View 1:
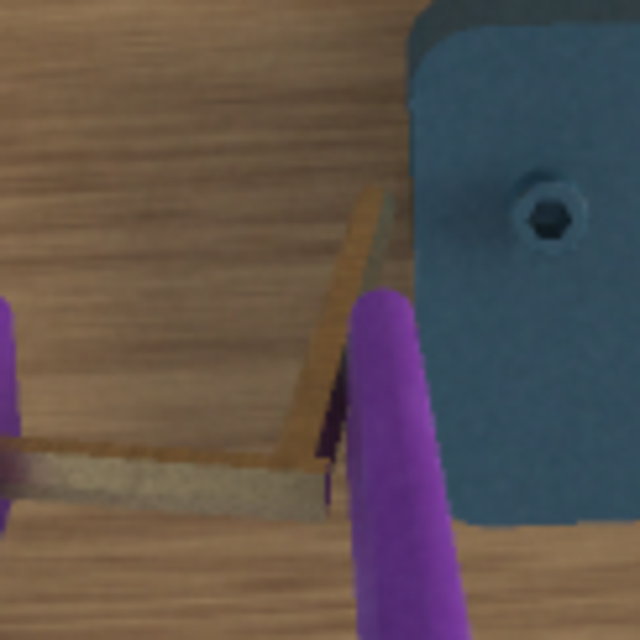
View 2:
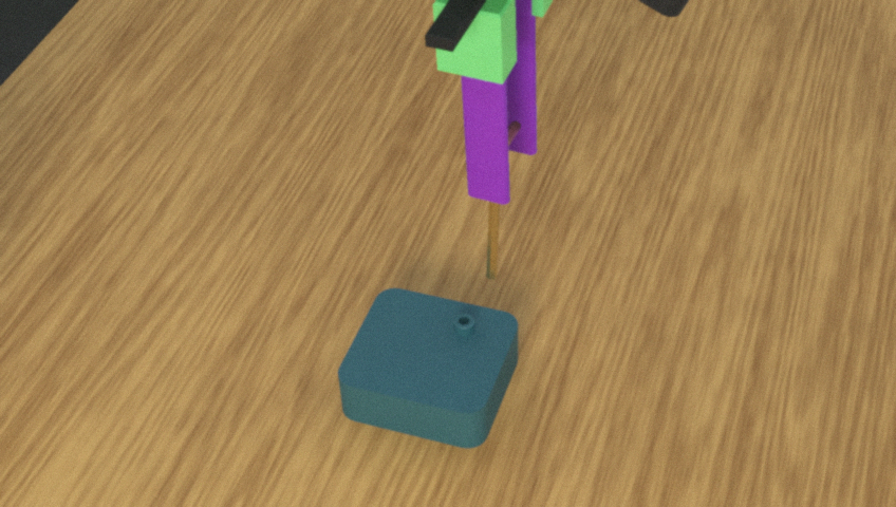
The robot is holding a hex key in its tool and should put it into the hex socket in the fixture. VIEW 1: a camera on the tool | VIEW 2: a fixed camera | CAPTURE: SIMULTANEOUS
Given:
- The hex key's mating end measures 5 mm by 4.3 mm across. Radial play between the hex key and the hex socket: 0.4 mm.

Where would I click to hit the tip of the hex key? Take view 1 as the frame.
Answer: (375, 203)
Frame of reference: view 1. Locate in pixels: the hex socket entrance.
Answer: (549, 220)
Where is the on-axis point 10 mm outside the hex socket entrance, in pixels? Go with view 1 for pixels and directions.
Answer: (558, 248)
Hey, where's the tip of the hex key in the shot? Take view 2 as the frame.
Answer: (491, 276)
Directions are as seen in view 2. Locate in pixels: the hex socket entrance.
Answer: (464, 320)
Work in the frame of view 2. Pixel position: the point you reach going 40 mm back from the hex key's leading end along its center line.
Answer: (494, 208)
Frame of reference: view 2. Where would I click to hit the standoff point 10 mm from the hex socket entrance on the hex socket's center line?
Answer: (463, 305)
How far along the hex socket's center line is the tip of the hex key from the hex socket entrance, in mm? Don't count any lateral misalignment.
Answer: 10.4 mm
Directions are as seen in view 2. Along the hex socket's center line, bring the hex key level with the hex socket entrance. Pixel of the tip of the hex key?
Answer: (491, 292)
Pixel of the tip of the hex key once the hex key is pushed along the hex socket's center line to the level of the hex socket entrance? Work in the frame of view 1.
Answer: (375, 175)
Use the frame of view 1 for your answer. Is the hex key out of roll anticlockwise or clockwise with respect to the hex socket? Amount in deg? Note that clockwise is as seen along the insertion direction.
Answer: Hard to tell from this view: probably between 31 degrees clockwise and 0 degrees. I'd look again from closer, or from another side.
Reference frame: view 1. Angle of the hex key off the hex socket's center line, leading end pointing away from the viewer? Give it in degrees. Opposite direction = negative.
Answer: 2
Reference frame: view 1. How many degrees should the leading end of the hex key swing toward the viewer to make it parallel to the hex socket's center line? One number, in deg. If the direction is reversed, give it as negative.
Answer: 2
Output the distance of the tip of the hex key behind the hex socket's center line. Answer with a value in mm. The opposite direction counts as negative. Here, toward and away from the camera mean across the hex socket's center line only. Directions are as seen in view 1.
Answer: -9.5
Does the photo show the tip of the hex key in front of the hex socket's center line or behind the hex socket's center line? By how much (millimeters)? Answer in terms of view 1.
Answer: in front, 9.5 mm
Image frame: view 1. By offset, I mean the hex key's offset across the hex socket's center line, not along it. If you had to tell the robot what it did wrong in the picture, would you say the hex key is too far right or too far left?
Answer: I'd say it's too far left.
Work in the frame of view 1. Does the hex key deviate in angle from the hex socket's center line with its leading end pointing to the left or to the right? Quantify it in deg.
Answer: right, 5 degrees
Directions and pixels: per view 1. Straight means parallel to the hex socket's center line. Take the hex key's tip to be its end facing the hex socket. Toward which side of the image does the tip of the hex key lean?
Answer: Right
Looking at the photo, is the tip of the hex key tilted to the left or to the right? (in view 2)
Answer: To the left.
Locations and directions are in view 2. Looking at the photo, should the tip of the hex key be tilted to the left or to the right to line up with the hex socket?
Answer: To the right.
